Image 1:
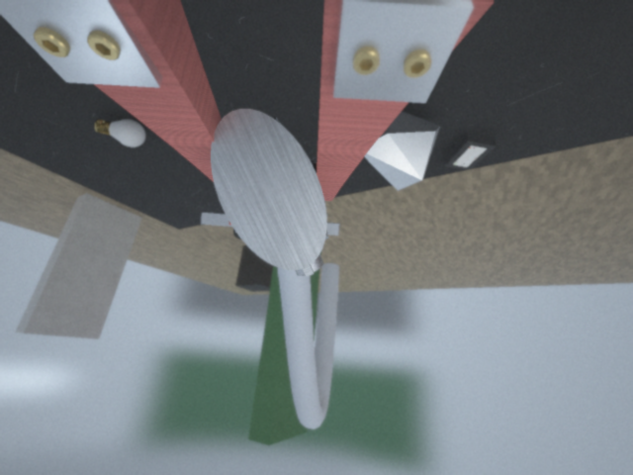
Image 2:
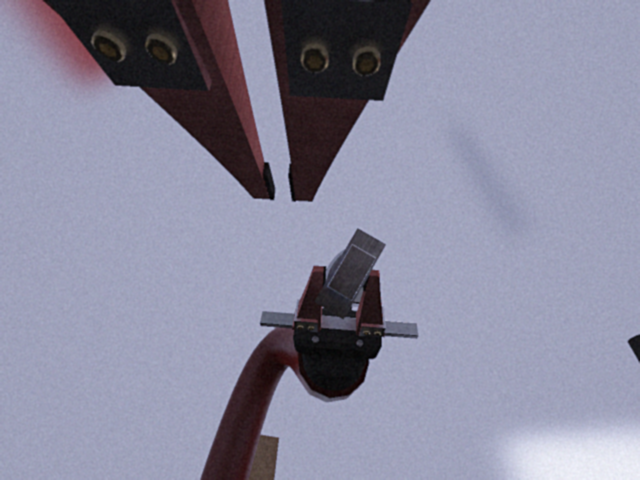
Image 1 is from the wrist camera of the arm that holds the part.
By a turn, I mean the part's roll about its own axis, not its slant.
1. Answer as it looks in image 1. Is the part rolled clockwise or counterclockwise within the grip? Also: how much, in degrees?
counterclockwise, 27°
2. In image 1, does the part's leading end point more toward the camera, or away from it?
away
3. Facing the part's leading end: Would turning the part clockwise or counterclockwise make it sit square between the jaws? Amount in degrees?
counterclockwise, 27°
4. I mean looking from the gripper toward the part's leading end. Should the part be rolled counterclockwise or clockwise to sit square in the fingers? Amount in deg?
clockwise, 27°
